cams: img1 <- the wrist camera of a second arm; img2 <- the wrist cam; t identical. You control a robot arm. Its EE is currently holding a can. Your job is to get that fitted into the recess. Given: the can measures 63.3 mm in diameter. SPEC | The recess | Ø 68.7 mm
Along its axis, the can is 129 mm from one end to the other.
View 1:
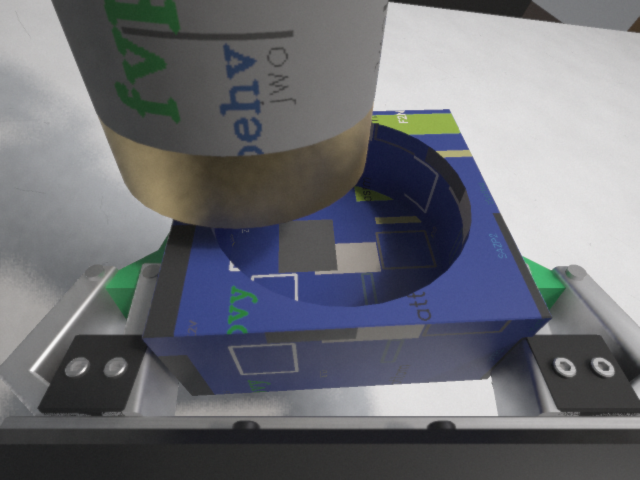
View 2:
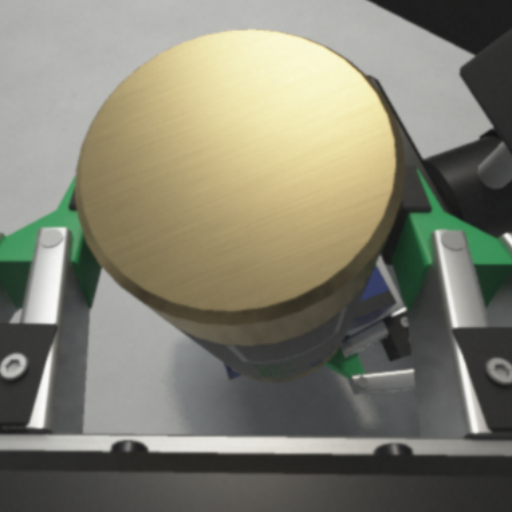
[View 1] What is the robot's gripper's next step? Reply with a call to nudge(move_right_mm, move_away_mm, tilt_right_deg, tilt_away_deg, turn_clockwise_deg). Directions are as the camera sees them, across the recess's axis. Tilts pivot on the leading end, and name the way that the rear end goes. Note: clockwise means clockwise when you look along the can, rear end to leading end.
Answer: nudge(23.7, -11.6, -2, -7, 0)
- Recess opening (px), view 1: [339, 192]
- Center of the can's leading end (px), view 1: [249, 155]
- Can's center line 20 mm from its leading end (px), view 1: [241, 81]
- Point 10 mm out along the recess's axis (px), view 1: [341, 162]
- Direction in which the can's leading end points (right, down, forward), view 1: [-0.04, 0.72, 0.69]
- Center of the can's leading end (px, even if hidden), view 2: [273, 301]
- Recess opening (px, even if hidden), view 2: [273, 245]
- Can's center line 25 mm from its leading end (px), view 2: [268, 287]
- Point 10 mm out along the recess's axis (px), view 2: [274, 238]
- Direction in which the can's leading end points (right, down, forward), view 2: [0.15, 0.43, 0.89]
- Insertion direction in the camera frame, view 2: [0.02, 0.44, 0.90]
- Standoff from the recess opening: 5 mm
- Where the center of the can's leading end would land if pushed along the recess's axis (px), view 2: [272, 304]
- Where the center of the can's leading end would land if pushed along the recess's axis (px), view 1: [251, 168]
